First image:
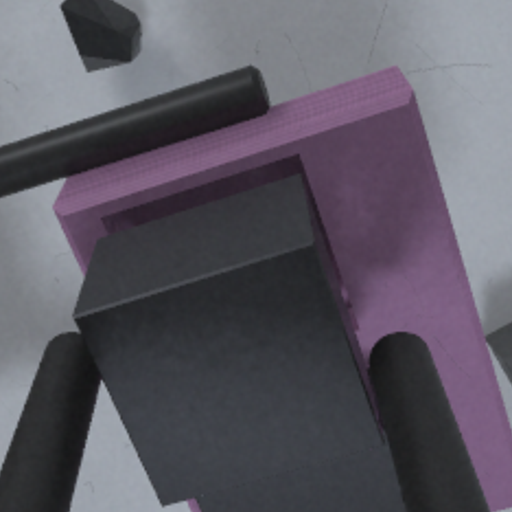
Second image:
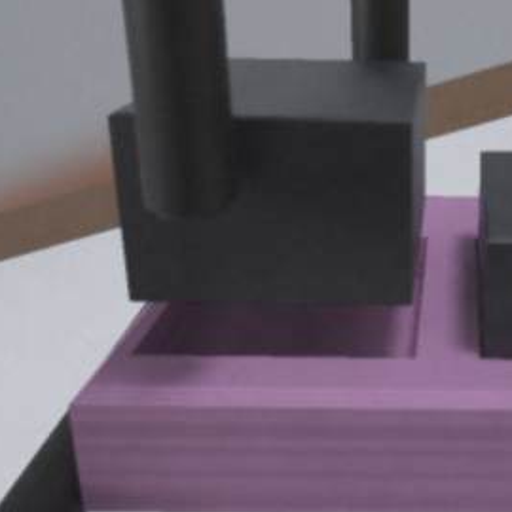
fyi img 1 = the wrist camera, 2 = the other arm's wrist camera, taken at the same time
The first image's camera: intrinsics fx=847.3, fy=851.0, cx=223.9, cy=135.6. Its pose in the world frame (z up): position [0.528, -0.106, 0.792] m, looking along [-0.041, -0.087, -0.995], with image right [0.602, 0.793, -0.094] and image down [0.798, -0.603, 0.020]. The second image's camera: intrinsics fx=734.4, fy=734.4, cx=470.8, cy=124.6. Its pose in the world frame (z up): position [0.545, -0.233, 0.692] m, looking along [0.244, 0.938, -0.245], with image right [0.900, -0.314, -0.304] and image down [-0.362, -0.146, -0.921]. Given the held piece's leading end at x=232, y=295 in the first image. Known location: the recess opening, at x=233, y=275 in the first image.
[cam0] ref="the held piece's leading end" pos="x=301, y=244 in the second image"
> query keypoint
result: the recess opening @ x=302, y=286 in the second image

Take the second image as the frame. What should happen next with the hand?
It's lined up and straight, so guide it straight in.
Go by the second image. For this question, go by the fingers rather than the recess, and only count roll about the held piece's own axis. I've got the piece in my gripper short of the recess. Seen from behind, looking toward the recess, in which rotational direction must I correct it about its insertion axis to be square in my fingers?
Clockwise
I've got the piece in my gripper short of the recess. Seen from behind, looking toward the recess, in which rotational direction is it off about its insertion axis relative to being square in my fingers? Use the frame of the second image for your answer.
Counter-clockwise
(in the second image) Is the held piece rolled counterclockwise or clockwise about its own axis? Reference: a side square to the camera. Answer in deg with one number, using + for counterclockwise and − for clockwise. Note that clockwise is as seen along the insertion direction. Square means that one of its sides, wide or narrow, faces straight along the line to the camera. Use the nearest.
-13
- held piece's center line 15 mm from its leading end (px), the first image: x=233, y=349
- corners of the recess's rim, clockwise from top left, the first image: x=100, y=217, x=299, y=153, x=359, y=330, x=173, y=384
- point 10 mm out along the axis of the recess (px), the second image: x=299, y=221
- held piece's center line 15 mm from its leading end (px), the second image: x=296, y=141
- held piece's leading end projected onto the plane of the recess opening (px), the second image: x=303, y=287
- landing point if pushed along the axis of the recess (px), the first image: x=233, y=275
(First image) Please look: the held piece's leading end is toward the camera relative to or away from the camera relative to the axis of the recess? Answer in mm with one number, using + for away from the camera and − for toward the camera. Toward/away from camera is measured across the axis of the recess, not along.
0.0
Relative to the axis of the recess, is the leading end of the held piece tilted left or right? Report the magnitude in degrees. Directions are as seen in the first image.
0°
